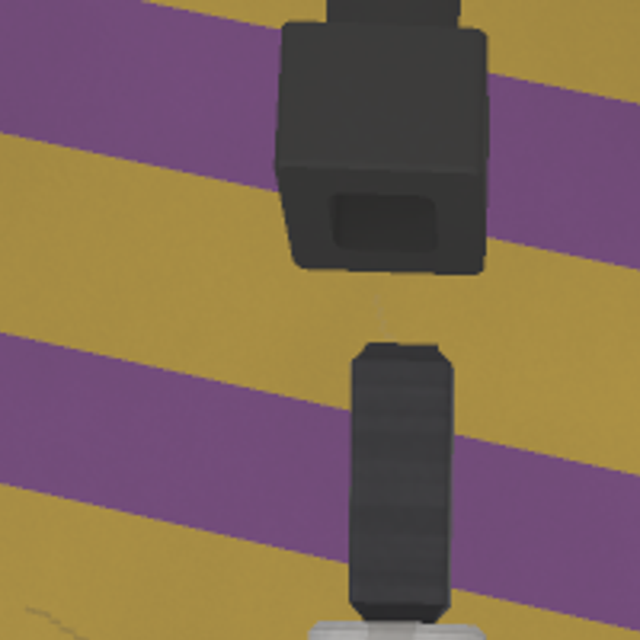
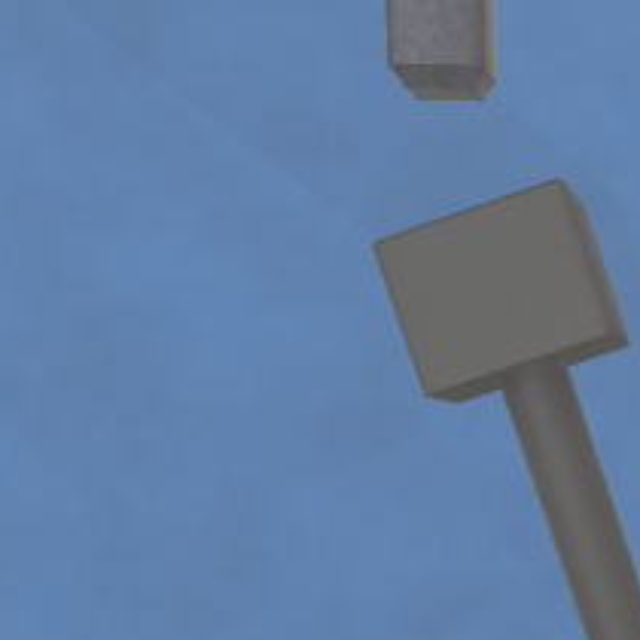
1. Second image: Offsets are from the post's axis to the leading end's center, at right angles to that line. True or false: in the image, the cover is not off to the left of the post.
True
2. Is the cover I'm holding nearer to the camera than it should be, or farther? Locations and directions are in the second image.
It's nearer than it should be.
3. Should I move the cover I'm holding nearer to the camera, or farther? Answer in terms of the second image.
I should move it farther.
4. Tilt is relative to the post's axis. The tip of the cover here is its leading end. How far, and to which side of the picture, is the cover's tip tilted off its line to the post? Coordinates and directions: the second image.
18° to the left
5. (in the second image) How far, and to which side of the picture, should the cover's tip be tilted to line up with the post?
18° to the right
